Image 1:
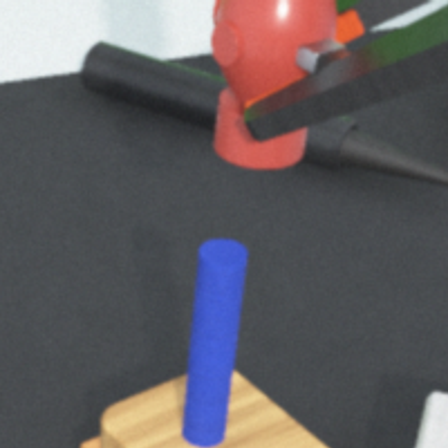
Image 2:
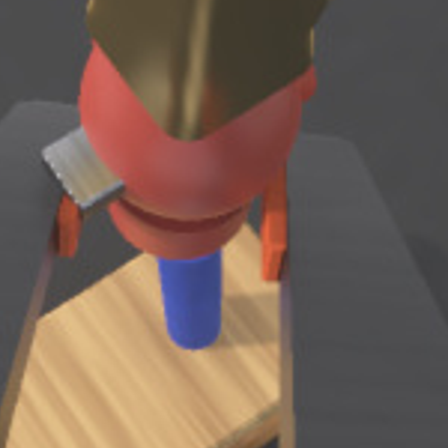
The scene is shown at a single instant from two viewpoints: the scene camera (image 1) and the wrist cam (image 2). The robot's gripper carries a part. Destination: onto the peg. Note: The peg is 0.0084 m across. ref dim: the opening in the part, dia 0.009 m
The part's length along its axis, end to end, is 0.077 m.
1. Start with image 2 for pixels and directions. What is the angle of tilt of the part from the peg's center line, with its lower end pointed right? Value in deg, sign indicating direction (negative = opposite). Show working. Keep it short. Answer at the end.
Lower end at x=178, y=193
30 mm back along its center line: x=196, y=53
If it were straight, that would be at x=168, y=44
The difference has a component of 27.8 px right
At about 12.86 px/mm, that's 27.8 / 12.86 = 2.2 mm
Its top leans asin(2.2 / 30) = 4° that way, so its lower end points left
So: -4
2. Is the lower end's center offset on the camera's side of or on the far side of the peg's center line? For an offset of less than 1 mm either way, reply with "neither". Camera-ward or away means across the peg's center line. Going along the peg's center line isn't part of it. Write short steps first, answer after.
Image 2: lower end at x=178, y=193, peg at x=188, y=230
Image 1: lower end at x=258, y=149, peg at x=223, y=252
Let g be the gap along the axis, d the offset away from image 2's camera, and s the offset to the right in image 2
s ≈ -0.8 mm
In image 2 it looks 3.8 mm out along the axis: 0.36 g + 0.93 d + 0.01 s = 3.8
In image 1 it looks 17.2 mm out along the axis: 0.83 g - 0.09 d + 0.55 s = 17.2
Solving: g = 20.8 mm, d = -4.0 mm
So: camera's side
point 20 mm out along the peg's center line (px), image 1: x=234, y=151
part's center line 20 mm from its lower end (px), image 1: x=274, y=32
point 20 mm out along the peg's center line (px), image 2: x=184, y=162
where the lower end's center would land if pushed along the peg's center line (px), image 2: x=183, y=260
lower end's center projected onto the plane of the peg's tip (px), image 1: x=245, y=254
